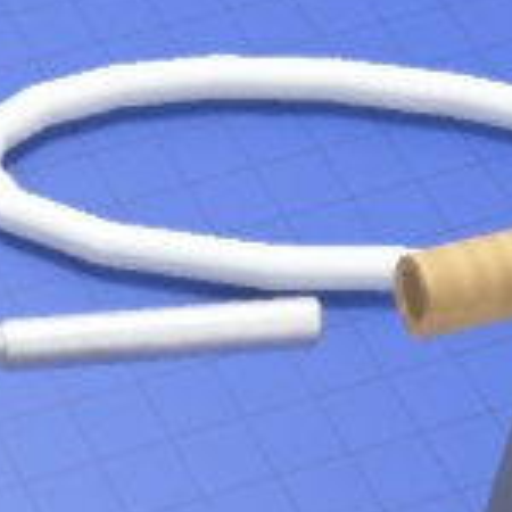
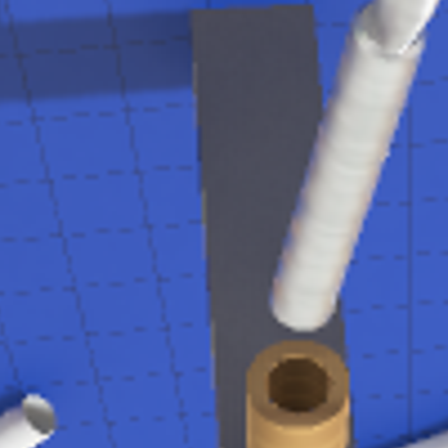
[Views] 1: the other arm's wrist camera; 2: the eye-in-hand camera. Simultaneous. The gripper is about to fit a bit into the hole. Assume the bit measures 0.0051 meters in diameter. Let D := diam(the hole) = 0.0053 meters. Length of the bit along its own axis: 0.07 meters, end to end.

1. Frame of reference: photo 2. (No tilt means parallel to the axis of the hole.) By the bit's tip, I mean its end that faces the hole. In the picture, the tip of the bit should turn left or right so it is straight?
right
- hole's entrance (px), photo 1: [412, 297]
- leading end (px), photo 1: [317, 322]
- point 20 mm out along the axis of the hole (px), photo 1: [222, 339]
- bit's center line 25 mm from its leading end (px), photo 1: [66, 341]
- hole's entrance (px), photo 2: [298, 383]
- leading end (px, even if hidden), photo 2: [299, 306]
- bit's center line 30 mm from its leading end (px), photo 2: [385, 40]
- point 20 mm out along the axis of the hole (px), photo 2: [303, 231]
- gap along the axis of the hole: 10.0 mm
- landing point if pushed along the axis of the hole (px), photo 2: [297, 377]
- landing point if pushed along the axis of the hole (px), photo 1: [411, 301]
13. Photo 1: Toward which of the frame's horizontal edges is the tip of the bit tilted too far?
Toward the bottom edge
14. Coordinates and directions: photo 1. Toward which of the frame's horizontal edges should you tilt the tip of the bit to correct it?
Toward the top edge
